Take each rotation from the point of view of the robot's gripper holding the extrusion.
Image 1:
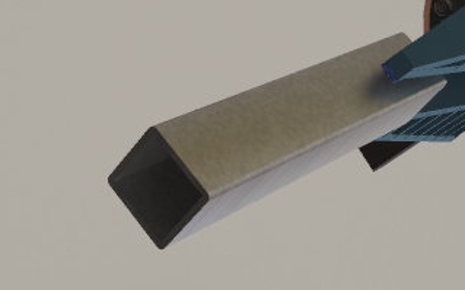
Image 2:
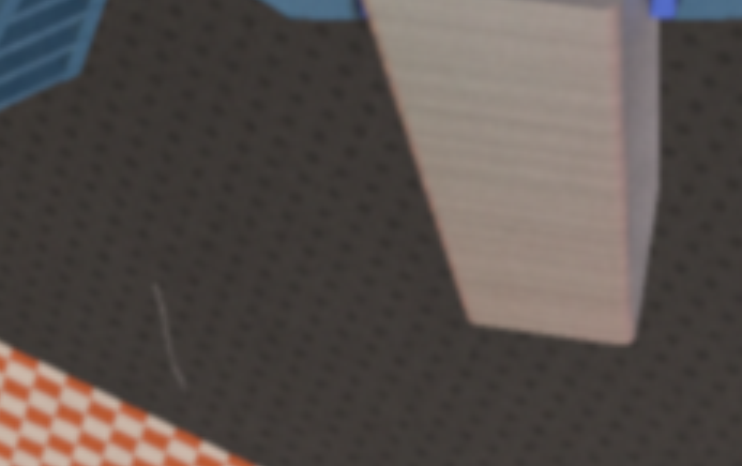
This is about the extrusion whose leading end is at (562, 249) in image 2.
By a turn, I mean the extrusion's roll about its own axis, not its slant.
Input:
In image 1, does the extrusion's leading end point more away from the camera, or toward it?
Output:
Toward
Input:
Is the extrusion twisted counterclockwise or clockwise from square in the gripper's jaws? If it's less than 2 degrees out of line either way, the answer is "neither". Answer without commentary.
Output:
Clockwise
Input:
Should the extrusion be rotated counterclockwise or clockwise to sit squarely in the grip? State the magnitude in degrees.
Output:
Counterclockwise, 8.7 degrees
